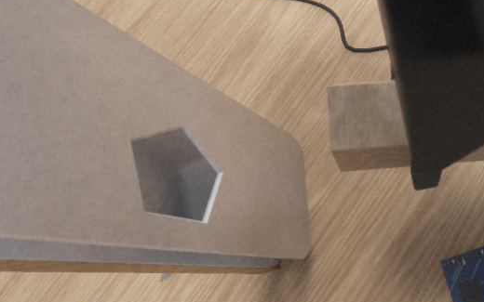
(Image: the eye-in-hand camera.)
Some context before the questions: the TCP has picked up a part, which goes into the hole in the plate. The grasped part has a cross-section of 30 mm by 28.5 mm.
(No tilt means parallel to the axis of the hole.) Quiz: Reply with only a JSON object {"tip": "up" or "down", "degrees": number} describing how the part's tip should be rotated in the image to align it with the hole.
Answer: {"tip": "down", "degrees": 15}

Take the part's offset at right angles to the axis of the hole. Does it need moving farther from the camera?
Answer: No.

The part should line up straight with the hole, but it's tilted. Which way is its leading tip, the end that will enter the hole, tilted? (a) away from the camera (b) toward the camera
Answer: b
